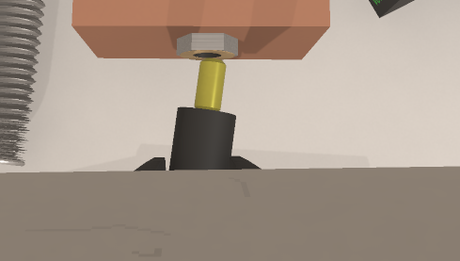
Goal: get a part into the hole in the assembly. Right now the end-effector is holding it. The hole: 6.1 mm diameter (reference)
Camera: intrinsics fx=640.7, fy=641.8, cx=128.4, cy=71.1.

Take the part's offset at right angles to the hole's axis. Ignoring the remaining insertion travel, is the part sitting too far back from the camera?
No.
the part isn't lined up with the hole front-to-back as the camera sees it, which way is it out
forward, toward the camera
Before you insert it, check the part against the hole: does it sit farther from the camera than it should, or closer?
Closer
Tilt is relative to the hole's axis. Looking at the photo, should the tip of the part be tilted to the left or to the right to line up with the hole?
To the left.
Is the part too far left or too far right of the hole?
right
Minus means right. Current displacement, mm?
-1 mm
